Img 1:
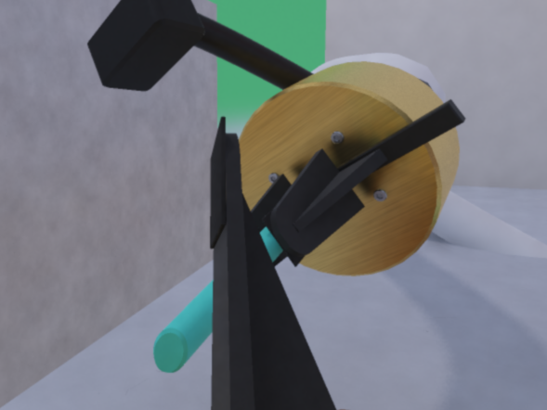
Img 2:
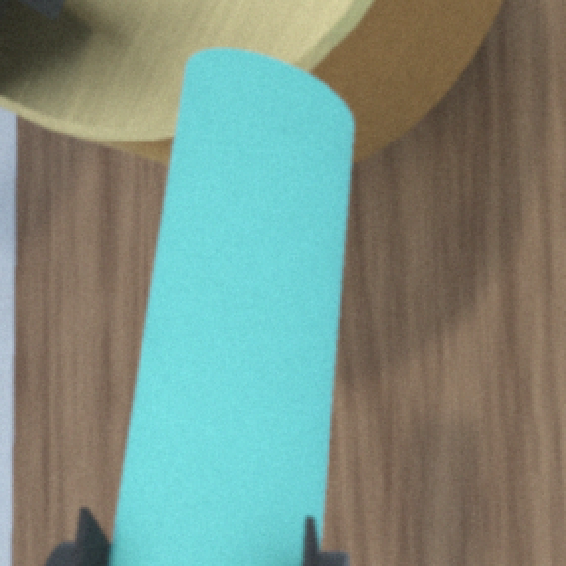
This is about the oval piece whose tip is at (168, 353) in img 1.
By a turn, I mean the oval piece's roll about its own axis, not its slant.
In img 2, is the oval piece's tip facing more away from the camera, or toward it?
Away
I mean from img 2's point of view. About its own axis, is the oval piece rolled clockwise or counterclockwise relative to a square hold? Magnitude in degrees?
24 degrees clockwise
